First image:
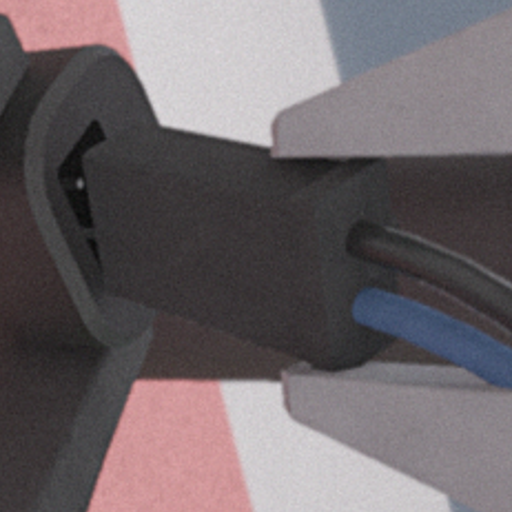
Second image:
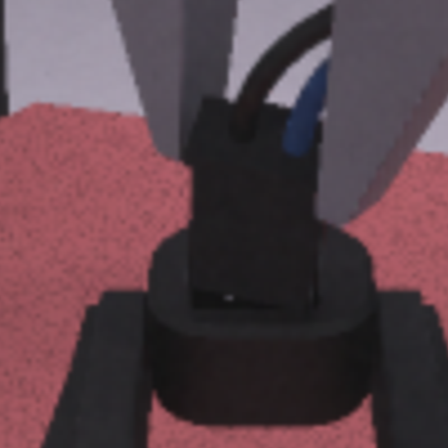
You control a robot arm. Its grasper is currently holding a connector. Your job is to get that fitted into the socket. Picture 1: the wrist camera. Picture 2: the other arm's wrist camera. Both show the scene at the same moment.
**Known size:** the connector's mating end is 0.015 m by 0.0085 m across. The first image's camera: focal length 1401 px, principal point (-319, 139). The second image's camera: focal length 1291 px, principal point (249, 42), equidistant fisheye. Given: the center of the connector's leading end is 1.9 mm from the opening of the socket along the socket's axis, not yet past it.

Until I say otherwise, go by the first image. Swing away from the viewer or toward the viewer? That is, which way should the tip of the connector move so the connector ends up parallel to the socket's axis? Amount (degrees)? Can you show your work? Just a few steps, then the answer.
If it were straight, the connector would be seen about 59° from end-on
It's seen about 50° from end-on
Its tail end leans 59 - 50 = 9° toward the viewer, so its tip points away from the viewer
Final answer: 9° toward
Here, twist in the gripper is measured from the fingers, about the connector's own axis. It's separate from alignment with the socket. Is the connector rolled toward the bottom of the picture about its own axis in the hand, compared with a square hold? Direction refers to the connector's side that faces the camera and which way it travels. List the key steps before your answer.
Across its tip, its midline runs from (111, 135) to (135, 277)
Square in the fingers, that would run from (132, 128) to (115, 285)
So it's rolled about 21° toward the bottom of the picture
Final answer: yes
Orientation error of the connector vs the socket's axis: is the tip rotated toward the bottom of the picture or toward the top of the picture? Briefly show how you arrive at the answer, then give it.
Tip at (123, 207)
20 mm back along its center line: (314, 259)
If it were straight, that would be at (341, 206)
The difference has a component of 52.4 px toward the bottom of the picture
At about 12.21 px/mm, that's 52.4 / 12.21 = 4.3 mm
Its tail end leans asin(4.3 / 20) = 12° that way, so its tip points toward the top of the picture
Final answer: up
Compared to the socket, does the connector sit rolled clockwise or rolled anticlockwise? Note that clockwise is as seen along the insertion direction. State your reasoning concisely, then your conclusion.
Across its tip, its midline runs from (111, 135) to (135, 277)
Matched to the socket, that would run from (99, 143) to (146, 268)
So it's rolled about 12° clockwise
Final answer: clockwise
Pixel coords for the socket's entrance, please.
(105, 208)
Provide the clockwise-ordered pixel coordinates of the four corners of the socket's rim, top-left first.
(96, 114), (152, 241), (115, 301), (54, 172)
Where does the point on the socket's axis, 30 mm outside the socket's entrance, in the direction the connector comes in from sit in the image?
(446, 206)
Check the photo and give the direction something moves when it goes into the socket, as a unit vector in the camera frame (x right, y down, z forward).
[-0.66, 0.04, 0.75]
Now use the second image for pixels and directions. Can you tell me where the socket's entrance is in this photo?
(254, 285)
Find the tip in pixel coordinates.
(254, 273)
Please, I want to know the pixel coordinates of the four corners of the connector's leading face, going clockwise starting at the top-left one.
(202, 233), (321, 259), (308, 314), (184, 287)
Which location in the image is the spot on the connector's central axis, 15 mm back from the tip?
(263, 193)
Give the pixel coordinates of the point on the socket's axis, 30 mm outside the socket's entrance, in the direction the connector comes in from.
(255, 69)
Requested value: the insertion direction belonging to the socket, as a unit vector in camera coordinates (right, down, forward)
[0.00, 0.88, 0.47]
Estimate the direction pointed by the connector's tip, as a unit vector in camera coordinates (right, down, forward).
[-0.06, 0.72, 0.69]
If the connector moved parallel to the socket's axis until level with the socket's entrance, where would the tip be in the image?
(254, 285)
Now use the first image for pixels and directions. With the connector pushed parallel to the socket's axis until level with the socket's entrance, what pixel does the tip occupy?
(105, 207)
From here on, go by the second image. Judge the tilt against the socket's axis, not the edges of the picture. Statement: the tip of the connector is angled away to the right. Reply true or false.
false
